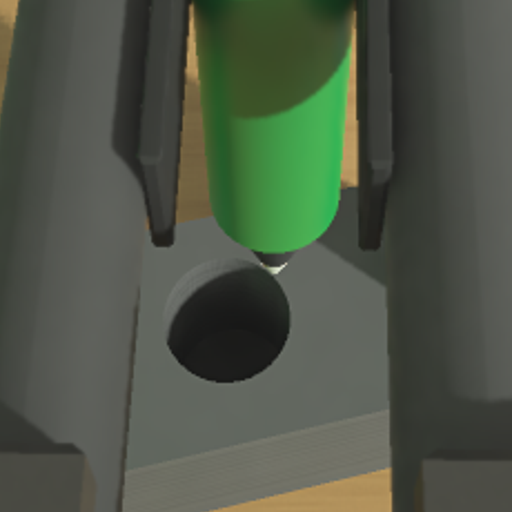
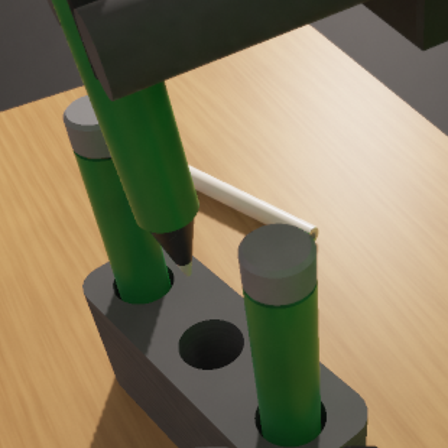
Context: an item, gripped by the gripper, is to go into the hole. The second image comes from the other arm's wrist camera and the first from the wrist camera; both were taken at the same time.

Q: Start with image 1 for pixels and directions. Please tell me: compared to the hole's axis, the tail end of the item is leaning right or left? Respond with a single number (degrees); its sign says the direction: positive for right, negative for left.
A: 0.3
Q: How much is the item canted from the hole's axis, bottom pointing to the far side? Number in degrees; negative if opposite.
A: -4.6
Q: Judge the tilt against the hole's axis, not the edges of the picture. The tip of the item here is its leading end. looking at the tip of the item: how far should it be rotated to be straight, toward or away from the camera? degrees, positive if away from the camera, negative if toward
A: +4.6°
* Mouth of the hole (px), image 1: (227, 319)
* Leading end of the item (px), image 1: (274, 268)
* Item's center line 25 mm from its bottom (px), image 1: (274, 181)
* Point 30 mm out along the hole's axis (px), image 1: (219, 248)
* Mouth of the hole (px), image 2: (211, 343)
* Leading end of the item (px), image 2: (188, 274)
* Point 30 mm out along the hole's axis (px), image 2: (195, 265)
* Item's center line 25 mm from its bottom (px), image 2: (164, 200)
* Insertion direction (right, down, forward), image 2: [0.04, 0.62, 0.78]
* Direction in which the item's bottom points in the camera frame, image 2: [0.11, 0.58, 0.80]
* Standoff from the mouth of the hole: 21.4 mm
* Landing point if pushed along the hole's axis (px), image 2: (200, 328)
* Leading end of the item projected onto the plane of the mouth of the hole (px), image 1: (274, 316)
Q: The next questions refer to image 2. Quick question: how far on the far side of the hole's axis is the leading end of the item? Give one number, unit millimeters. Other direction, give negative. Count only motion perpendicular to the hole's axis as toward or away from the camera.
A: 6.6
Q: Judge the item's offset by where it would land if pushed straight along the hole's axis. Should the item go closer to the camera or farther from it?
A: Closer
